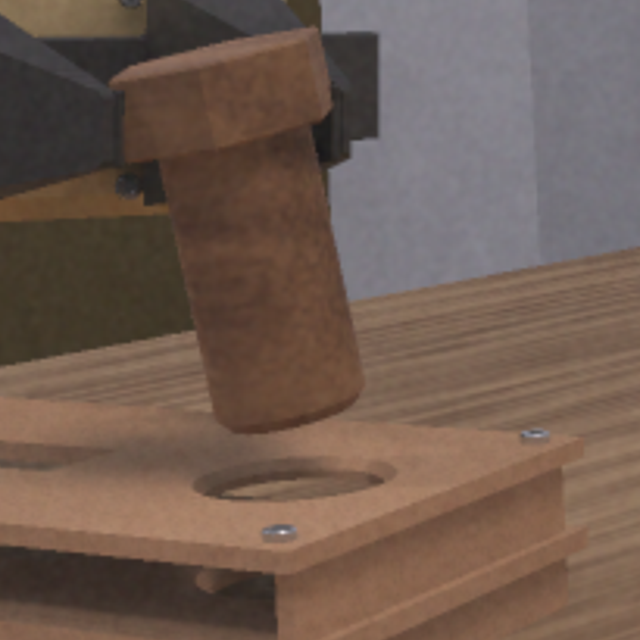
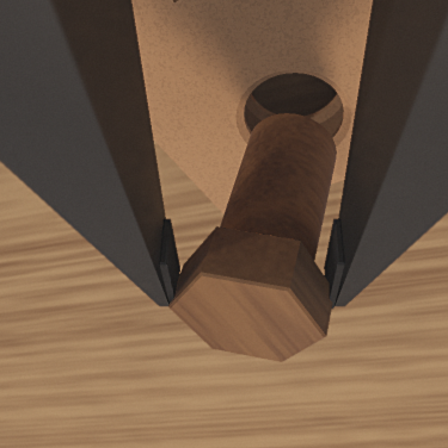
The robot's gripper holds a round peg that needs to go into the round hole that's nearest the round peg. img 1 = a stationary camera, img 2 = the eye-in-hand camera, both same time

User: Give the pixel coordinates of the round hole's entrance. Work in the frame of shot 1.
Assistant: (295, 478)

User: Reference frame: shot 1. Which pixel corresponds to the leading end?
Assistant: (293, 414)

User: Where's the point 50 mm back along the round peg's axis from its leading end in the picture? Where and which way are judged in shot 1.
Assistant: (222, 90)

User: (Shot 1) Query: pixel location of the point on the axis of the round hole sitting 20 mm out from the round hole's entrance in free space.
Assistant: (288, 344)

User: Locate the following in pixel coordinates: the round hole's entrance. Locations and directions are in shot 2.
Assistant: (293, 120)

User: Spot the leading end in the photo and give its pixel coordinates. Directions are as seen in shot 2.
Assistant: (293, 146)

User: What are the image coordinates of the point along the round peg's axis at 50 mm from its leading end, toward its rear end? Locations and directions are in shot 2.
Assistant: (251, 301)

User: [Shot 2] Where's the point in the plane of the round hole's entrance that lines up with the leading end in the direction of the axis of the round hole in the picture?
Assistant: (294, 120)

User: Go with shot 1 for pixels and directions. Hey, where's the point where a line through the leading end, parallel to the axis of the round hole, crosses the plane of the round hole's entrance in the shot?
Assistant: (296, 478)

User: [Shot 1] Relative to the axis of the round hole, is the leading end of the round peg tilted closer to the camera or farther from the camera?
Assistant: farther

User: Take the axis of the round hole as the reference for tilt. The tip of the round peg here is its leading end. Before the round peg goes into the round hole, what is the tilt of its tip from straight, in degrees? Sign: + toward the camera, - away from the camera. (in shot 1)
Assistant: -2°

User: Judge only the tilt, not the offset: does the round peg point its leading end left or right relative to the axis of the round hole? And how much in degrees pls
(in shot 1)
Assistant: right, 10°

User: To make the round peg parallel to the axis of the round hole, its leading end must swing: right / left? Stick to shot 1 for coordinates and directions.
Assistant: left
